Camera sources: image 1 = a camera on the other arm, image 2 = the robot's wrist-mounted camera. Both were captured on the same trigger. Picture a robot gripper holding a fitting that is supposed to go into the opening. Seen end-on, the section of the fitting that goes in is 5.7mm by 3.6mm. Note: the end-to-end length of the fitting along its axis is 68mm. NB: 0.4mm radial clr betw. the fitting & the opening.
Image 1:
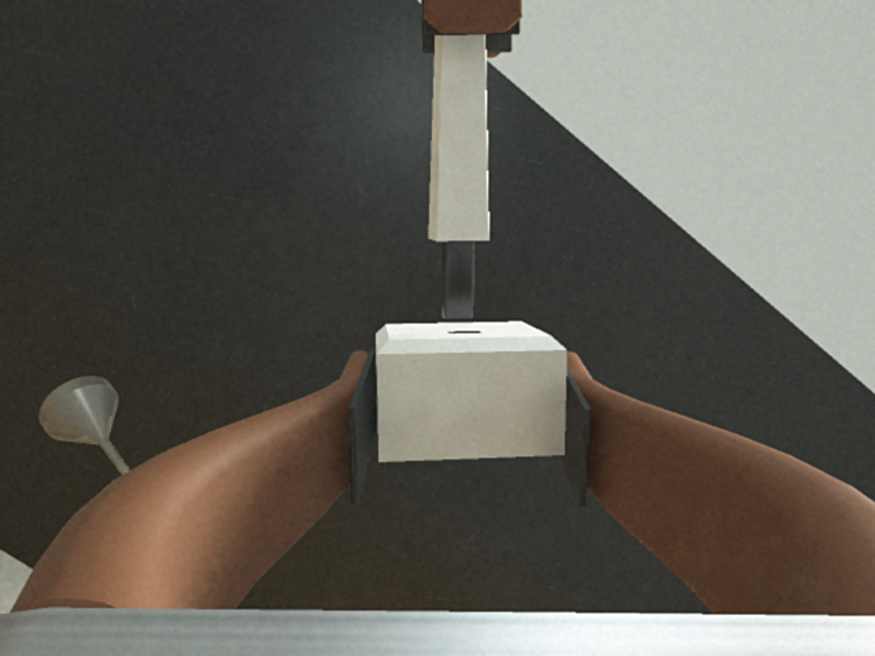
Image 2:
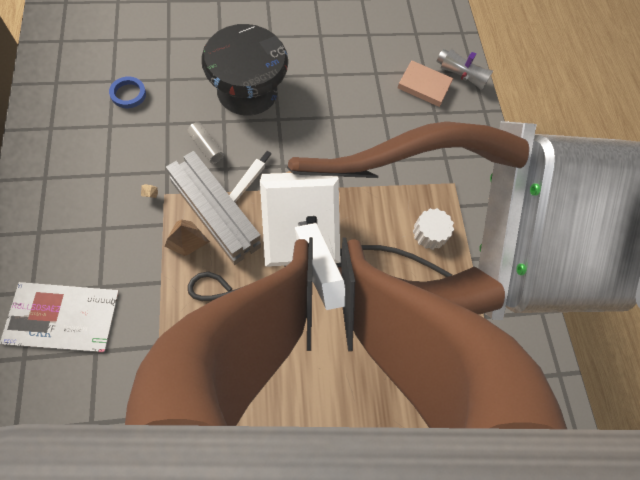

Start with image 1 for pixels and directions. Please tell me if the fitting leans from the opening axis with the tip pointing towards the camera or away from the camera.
away

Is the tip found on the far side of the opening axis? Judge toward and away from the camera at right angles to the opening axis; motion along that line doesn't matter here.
yes

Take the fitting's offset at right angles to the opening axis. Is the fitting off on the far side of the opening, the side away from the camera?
Yes

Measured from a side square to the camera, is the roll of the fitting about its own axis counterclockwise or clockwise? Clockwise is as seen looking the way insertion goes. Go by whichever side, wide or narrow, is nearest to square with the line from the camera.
counterclockwise

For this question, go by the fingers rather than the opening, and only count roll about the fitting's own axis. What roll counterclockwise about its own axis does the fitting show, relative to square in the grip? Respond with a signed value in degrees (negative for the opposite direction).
+9.6

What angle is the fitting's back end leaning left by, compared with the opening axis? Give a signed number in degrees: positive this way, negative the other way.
-0.9
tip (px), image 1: [457, 317]
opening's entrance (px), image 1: [464, 332]
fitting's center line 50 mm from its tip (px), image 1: [459, 46]
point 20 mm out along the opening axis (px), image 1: [464, 226]
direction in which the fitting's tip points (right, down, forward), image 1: [0.00, 0.98, 0.17]
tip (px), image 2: [303, 228]
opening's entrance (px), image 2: [311, 224]
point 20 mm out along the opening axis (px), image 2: [314, 238]
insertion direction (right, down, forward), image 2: [-0.06, -0.26, 0.96]
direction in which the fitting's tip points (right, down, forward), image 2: [-0.14, -0.25, 0.96]
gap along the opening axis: 3 mm
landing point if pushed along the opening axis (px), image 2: [302, 226]
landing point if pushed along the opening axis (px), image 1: [457, 330]

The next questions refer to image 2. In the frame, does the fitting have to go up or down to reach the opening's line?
It has to go up in the frame.

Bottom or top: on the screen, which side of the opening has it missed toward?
bottom
